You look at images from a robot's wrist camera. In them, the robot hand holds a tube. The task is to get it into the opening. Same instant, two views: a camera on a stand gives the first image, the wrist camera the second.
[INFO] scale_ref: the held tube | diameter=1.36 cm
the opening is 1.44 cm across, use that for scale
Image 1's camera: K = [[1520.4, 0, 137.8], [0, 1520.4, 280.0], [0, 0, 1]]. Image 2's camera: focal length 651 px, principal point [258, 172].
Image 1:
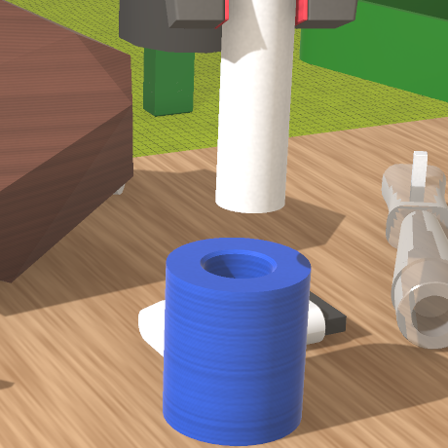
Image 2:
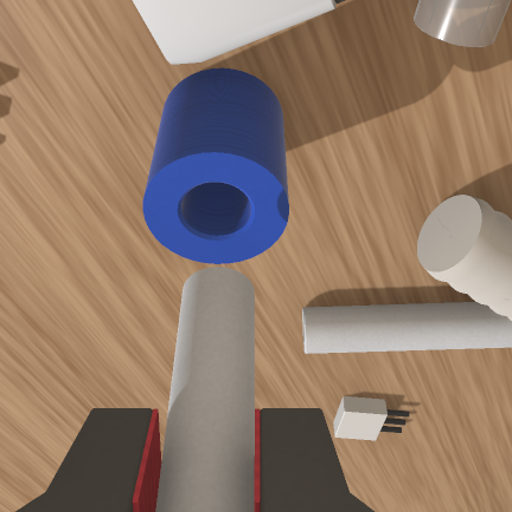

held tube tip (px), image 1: [250, 202]
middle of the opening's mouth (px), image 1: [238, 263]
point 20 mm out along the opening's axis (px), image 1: [242, 171]
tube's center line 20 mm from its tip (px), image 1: [254, 103]
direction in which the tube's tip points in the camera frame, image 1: [-0.02, 0.93, 0.37]
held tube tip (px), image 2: [218, 292]
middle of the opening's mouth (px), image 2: [216, 211]
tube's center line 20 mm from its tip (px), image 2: [213, 381]
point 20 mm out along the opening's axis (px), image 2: [210, 284]
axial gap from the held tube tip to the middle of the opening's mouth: 16 mm
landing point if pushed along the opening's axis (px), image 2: [222, 236]
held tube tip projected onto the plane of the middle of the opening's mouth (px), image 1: [246, 276]
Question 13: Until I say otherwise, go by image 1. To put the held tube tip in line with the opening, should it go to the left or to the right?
left
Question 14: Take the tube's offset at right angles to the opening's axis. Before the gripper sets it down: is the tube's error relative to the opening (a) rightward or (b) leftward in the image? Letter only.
a
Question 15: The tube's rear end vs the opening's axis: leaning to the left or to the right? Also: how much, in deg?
0°
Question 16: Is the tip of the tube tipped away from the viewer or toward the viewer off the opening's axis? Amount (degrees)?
1° toward
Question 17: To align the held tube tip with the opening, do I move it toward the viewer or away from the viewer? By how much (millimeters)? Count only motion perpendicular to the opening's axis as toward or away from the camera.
7 mm away
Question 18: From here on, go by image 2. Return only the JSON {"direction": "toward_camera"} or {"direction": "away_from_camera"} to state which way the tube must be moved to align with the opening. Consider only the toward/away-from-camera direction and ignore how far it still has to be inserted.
{"direction": "toward_camera"}
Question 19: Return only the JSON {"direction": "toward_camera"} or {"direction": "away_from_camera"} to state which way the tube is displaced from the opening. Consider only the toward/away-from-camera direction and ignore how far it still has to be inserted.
{"direction": "away_from_camera"}
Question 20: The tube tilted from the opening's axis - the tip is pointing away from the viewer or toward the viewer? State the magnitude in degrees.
1° away
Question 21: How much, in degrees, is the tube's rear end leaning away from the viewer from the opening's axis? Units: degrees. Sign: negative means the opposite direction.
-1
